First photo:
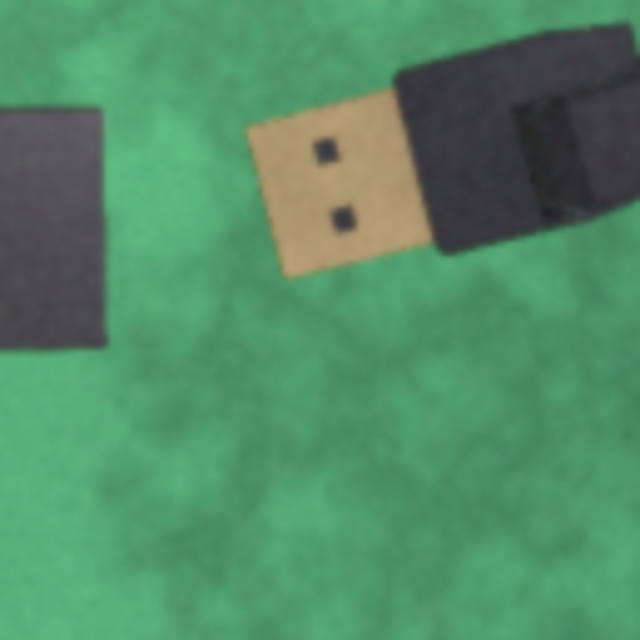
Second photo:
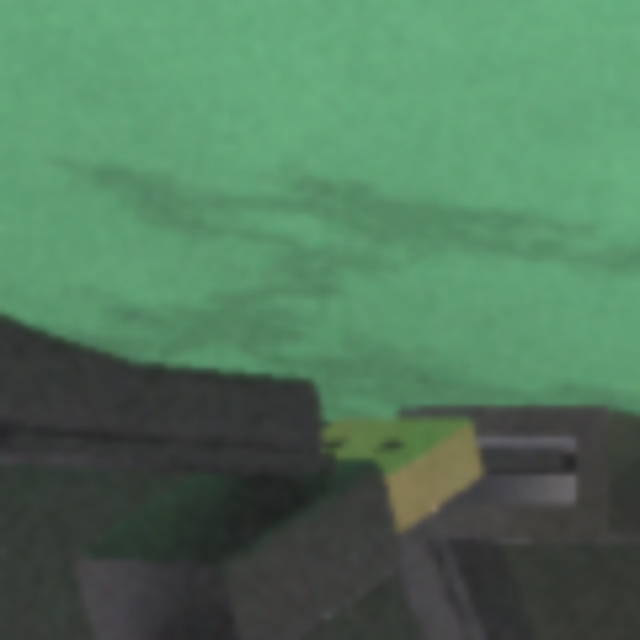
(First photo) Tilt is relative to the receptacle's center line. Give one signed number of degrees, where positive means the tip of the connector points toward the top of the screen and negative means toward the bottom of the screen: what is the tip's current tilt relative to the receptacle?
-13

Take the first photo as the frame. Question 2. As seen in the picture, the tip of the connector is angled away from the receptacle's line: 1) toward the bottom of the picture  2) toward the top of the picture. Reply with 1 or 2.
1

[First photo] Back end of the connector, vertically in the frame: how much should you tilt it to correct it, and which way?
13°, down

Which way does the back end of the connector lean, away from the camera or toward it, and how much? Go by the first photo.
Toward the camera, 25 degrees.

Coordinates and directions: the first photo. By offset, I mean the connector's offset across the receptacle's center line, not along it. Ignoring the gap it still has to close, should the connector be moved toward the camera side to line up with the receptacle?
Yes

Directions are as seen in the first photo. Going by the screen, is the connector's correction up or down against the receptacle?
The correction is down on the screen.

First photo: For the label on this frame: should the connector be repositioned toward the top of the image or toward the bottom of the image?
Bottom
